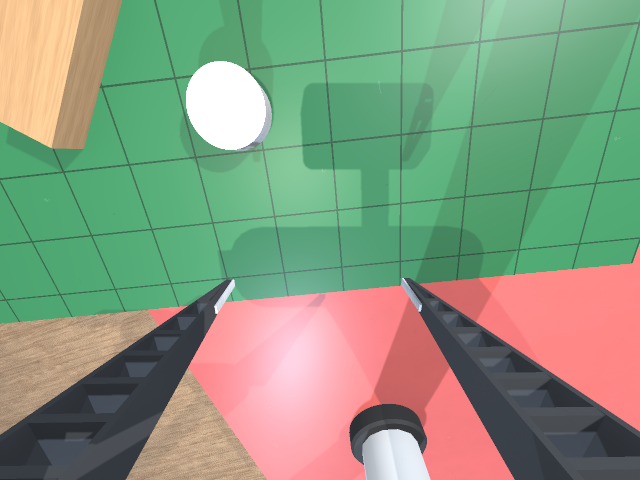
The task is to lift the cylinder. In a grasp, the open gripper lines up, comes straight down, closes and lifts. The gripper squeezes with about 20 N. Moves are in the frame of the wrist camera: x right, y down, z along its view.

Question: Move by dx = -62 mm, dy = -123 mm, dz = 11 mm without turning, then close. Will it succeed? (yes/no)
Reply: yes
